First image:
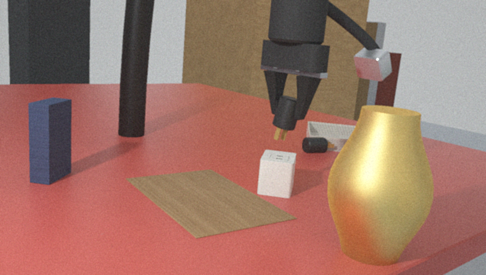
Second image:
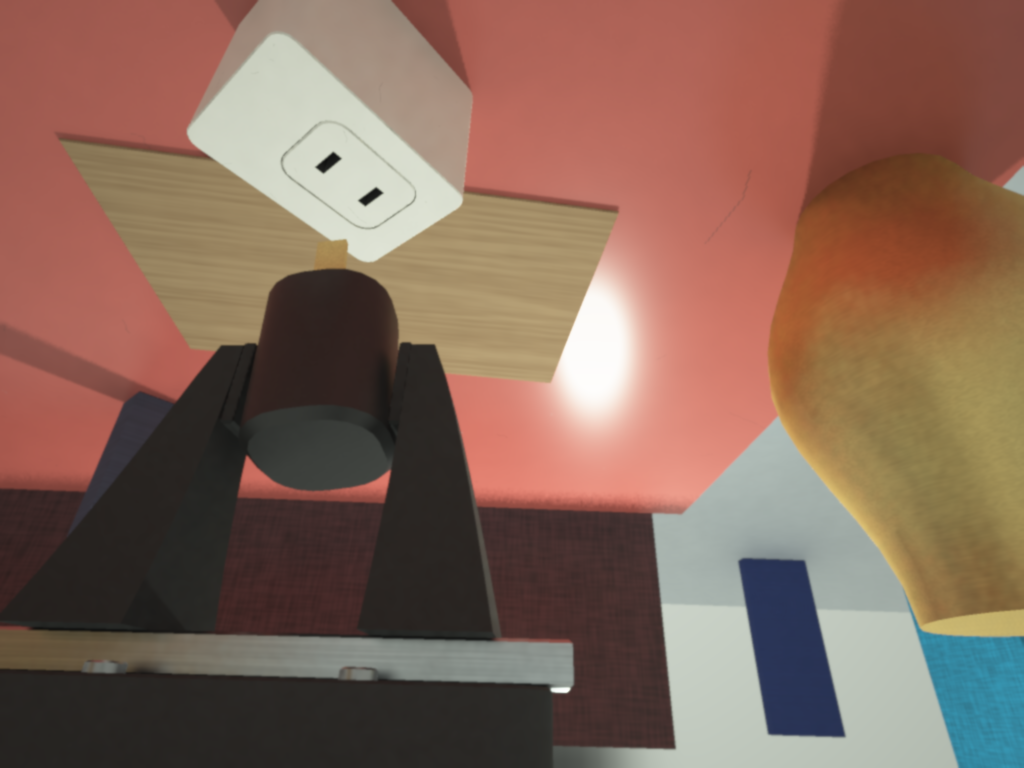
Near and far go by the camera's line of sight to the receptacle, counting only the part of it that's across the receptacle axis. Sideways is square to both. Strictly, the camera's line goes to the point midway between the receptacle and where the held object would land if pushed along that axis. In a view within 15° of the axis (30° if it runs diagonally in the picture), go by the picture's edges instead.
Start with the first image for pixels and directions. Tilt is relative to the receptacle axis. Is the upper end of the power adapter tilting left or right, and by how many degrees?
Right, 11 degrees
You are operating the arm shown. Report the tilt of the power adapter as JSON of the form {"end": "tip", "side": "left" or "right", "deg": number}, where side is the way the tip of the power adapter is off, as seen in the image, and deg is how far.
{"end": "tip", "side": "left", "deg": 11}
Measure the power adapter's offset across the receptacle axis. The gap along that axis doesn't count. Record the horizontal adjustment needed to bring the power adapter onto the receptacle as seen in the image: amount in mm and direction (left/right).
3 mm right
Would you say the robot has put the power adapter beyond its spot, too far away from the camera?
No
